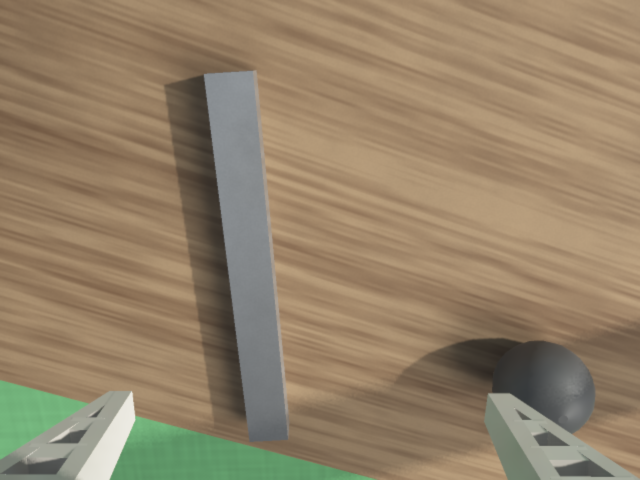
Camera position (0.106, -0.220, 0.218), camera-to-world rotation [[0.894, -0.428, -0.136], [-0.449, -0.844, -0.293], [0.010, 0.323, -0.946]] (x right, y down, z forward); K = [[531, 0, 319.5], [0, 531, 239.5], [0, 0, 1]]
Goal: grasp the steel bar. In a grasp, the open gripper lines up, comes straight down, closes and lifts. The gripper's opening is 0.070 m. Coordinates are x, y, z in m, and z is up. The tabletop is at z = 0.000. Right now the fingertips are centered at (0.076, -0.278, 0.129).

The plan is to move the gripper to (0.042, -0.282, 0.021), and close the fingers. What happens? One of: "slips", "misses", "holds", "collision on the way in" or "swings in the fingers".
misses
